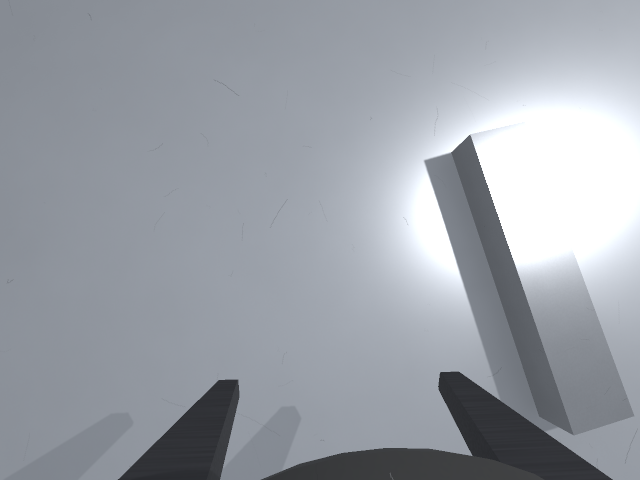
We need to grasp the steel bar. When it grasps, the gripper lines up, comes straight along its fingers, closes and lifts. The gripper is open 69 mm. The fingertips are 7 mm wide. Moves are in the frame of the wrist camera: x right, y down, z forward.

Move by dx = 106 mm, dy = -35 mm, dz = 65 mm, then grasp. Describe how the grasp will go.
It's held firmly, and lifts cleanly.

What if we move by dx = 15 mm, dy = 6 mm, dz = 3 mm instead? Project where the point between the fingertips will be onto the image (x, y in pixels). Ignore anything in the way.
[382, 397]

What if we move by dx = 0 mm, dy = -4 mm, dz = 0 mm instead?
[340, 373]

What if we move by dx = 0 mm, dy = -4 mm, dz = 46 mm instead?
[334, 333]

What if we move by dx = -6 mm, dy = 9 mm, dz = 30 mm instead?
[322, 373]

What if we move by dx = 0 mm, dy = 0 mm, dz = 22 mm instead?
[337, 359]

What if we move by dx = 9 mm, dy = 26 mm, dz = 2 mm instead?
[365, 455]

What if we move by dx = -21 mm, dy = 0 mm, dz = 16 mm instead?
[283, 364]
